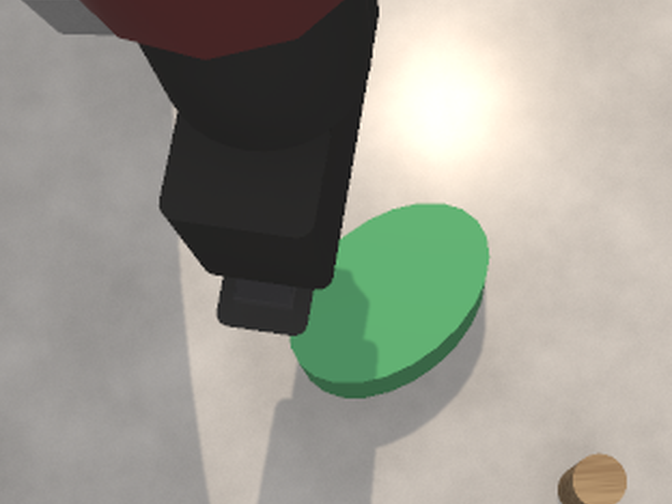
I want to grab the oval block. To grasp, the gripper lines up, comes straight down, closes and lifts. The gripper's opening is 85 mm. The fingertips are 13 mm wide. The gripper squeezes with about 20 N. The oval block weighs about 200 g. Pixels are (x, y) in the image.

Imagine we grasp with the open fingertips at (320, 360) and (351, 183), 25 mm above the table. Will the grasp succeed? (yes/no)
no
